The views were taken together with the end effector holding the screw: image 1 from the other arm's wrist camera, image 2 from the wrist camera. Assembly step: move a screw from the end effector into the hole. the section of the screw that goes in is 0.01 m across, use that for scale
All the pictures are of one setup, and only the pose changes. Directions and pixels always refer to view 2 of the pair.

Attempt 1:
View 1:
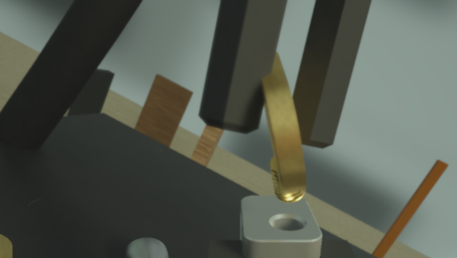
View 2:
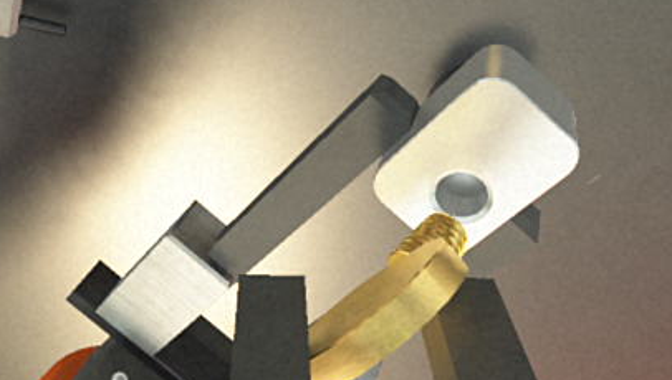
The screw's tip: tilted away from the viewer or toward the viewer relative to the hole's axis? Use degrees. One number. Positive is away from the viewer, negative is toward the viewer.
-11
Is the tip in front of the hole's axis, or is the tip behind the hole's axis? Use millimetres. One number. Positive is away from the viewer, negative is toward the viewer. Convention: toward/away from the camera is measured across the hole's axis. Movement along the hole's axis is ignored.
1.5
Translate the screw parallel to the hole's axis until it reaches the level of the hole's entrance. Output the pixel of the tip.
(452, 202)
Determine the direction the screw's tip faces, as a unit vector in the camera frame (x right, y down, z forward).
[0.64, -0.50, 0.58]

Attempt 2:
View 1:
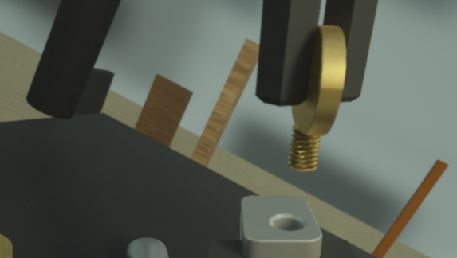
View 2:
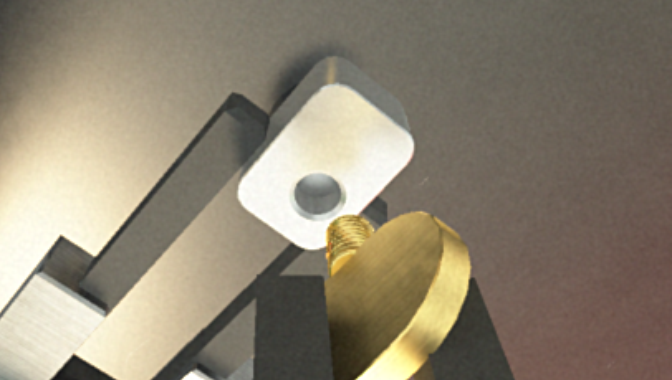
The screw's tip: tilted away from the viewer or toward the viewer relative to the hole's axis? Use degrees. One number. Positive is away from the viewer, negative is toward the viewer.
-2
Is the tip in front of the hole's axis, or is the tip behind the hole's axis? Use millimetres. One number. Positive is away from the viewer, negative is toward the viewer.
-0.7
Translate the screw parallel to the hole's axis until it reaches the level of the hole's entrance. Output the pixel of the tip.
(345, 192)
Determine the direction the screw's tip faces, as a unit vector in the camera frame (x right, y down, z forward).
[0.01, -0.47, 0.88]

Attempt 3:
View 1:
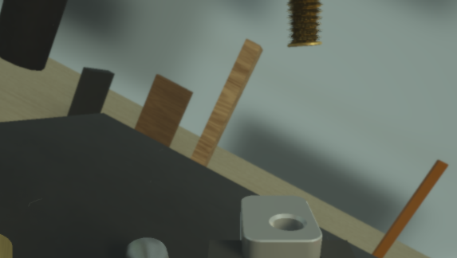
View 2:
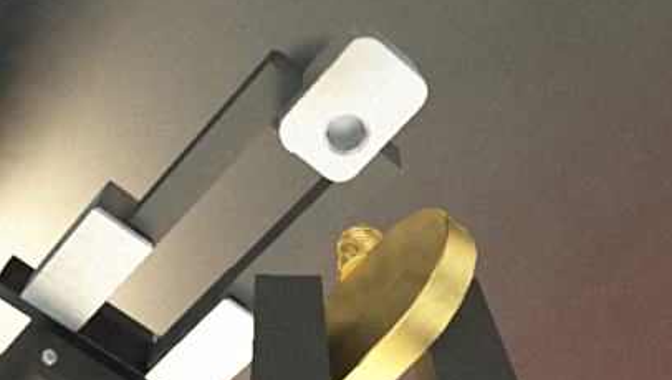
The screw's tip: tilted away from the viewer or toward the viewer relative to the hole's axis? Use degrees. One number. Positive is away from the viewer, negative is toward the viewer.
4
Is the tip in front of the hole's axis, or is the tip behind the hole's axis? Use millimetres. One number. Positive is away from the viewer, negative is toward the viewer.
2.8
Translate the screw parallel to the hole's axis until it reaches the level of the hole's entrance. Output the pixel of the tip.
(339, 145)
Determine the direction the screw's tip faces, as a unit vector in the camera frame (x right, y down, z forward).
[0.06, -0.36, 0.93]
